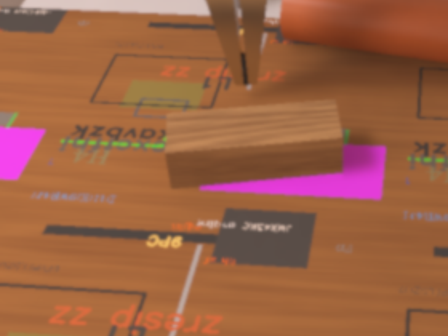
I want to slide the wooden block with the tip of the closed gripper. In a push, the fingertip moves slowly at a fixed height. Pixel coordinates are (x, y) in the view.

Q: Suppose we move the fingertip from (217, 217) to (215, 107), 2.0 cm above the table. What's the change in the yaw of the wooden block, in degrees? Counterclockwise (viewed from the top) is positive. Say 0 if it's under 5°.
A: -47
